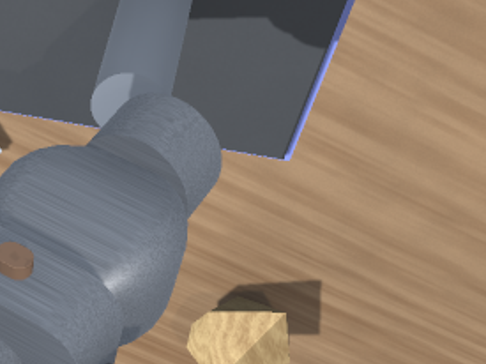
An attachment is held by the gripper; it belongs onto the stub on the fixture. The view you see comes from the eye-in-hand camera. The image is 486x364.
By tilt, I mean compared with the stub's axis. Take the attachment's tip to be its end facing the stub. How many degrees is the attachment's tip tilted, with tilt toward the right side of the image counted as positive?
21°
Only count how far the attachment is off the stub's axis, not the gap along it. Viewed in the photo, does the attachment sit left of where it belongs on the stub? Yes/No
No
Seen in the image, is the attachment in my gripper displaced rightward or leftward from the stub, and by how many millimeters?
Rightward, 7.9 mm
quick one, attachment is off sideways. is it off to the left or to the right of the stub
to the right
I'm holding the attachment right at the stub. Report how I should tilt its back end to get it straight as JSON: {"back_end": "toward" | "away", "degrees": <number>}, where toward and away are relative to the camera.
{"back_end": "toward", "degrees": 2}
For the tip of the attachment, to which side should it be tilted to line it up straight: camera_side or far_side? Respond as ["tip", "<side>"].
["tip", "far_side"]
